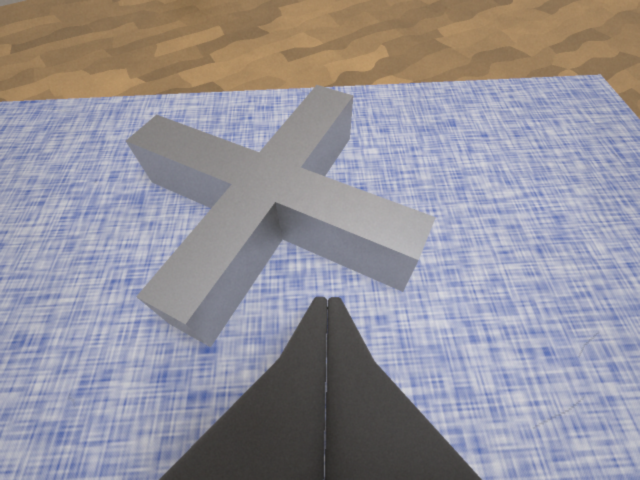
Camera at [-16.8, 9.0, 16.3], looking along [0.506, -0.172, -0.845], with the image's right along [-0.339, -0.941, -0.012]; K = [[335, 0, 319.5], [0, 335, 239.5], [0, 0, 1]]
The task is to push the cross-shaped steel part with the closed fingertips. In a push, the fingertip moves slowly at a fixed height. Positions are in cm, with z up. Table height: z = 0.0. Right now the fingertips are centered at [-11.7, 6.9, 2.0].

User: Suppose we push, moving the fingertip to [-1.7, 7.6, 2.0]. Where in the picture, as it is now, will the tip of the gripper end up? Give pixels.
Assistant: [258, 160]

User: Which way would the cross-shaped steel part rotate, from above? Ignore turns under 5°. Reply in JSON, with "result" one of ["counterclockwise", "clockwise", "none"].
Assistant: {"result": "none"}

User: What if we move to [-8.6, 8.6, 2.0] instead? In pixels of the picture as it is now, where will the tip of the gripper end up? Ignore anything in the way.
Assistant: [273, 260]

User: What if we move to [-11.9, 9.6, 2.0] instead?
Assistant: [271, 330]

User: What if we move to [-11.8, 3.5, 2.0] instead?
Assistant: [398, 282]

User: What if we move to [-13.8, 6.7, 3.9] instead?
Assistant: [355, 335]
